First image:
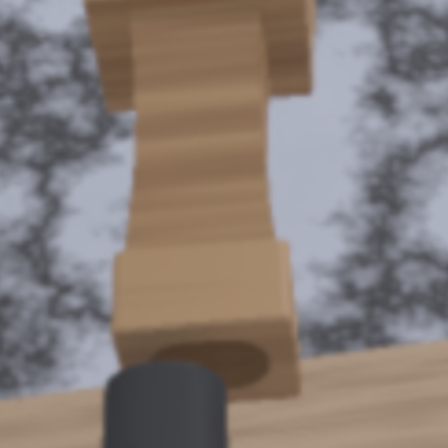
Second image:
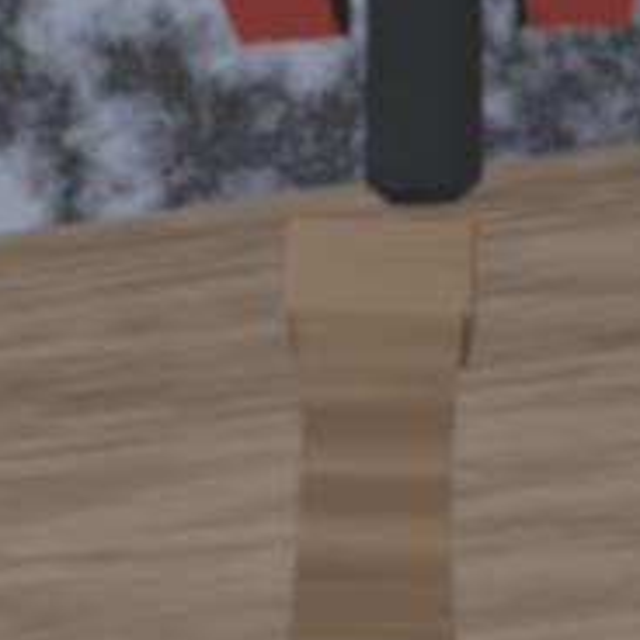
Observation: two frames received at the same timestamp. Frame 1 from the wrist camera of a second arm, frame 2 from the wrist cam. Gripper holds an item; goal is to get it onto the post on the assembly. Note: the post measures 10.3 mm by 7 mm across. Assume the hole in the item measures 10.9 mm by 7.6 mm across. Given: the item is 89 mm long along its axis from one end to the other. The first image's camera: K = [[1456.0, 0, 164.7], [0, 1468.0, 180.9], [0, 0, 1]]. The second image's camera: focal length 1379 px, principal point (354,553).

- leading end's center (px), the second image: (381,251)
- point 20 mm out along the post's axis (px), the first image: (165,210)
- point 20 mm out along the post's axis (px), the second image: (420,423)
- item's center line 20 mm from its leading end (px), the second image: (376,466)
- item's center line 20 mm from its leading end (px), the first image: (204,193)
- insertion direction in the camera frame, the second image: [0.01, -0.99, 0.15]
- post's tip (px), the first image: (165,375)
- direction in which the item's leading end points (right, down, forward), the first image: [0.00, 0.75, -0.66]

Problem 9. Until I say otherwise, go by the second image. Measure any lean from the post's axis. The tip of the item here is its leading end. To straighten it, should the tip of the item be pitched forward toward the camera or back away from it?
The tip should be pitched forward toward the camera.

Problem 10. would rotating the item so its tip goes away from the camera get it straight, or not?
no

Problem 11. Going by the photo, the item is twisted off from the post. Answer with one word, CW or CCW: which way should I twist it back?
CCW

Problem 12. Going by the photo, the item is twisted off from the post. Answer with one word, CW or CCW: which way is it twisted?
CW
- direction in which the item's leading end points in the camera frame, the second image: [0.03, -0.97, 0.25]
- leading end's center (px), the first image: (208,366)

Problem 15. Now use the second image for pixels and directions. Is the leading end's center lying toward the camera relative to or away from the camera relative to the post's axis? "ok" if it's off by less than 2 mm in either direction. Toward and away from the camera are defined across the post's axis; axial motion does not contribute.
away

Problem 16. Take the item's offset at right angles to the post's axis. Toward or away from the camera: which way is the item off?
Away from the camera
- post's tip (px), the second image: (422,197)
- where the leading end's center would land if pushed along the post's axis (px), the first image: (209,398)
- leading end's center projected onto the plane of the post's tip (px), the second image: (382,213)

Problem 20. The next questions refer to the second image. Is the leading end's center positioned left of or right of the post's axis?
left

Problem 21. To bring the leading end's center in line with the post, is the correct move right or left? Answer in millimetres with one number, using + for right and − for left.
3.5

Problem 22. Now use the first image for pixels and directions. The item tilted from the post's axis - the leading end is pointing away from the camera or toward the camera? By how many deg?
6 degrees away

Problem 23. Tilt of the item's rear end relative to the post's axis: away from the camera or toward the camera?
toward

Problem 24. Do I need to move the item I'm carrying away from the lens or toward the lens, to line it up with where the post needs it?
I need to move it toward the lens.

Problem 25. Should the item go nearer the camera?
Yes
